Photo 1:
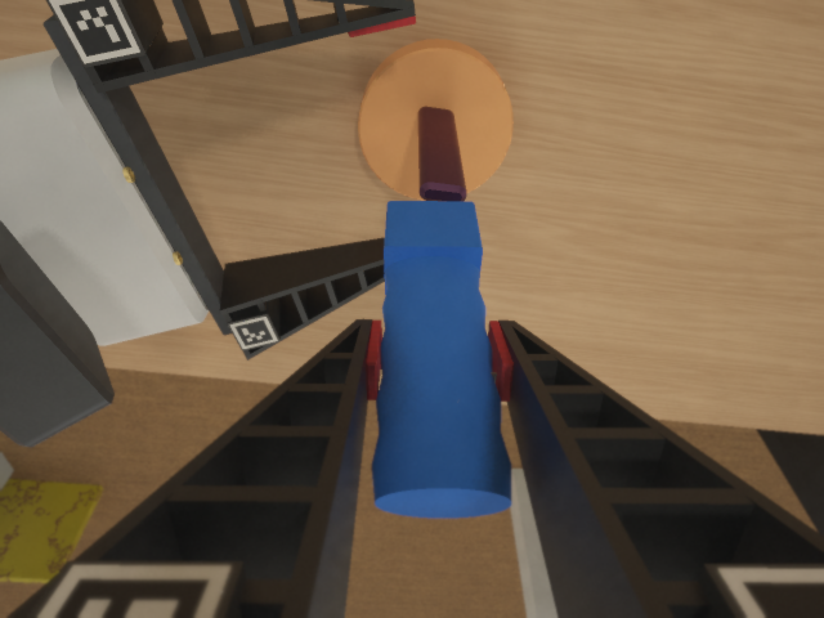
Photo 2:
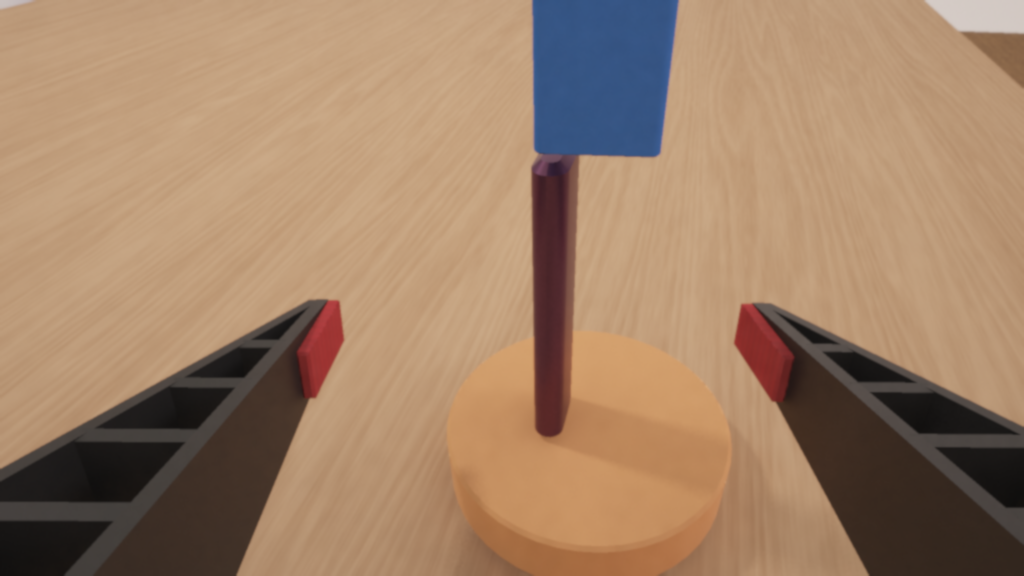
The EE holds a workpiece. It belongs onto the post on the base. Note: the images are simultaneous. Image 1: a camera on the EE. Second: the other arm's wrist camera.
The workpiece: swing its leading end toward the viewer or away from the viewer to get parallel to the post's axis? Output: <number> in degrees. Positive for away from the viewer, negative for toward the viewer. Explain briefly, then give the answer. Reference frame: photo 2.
Leading end at [598, 121]
10 mm back along its center line: [602, 57]
If it were straight, that would be at [602, 57]
The difference has a component of 0.0 px toward the viewer
At about 1.93 px/mm, that's 0.0 / 1.93 = 0.0 mm
Its tail end leans asin(0.0 / 10) = 0° that way
Answer: 0
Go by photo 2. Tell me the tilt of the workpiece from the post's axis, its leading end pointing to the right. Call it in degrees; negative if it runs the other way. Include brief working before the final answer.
Leading end at [598, 121]
10 mm back along its center line: [602, 57]
If it were straight, that would be at [602, 57]
The difference has a component of 0.0 px to the right
At about 6.64 px/mm, that's 0.0 / 6.64 = 0.0 mm
Its tail end leans asin(0.0 / 10) = 0° that way
Answer: 0
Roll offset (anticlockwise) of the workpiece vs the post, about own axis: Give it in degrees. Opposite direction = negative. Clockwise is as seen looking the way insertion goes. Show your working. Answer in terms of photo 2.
Across its leading end, its midline runs from [542, 120] to [656, 122]
Matched to the post, that would run from [543, 117] to [656, 125]
So it's rolled about 7° anticlockwise
Answer: 7
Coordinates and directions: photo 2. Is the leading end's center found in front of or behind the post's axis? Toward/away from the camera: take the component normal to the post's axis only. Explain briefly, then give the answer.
Photo 2: leading end at [598, 121], post at [556, 147]
Photo 1: leading end at [430, 226], post at [443, 195]
Let g be the gap along the axis, d the offset away from photo 2's camera, and s the offset to the right in photo 2
s ≈ 7.0 mm
In photo 2 it looks 4.1 mm out along the axis: 0.92 g + 0.4 d - 0.01 s = 4.1
In photo 1 it looks -5.1 mm across the axis (right is positive): 1.0 d - 0.09 s = -5.1
Solving: g = 6.5 mm, d = -4.5 mm
Answer: in front
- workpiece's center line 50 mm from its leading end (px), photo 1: [435, 336]
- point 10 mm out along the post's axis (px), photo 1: [444, 212]
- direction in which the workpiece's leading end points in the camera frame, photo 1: [0.00, -0.67, 0.75]
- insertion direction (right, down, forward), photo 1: [0.00, -0.67, 0.75]
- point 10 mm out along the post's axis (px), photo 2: [556, 90]
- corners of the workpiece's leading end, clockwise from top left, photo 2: [550, 92], [653, 93], [660, 158], [532, 154]
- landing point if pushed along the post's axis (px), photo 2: [596, 159]
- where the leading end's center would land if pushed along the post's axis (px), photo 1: [429, 215]
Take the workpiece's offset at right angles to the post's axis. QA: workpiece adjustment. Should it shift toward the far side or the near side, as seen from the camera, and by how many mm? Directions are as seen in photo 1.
Near side, 6.7 mm
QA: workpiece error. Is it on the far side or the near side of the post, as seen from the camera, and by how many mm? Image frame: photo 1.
Far side, 6.7 mm
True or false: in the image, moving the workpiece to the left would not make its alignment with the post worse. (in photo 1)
False
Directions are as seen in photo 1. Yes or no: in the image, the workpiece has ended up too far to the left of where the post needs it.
Yes
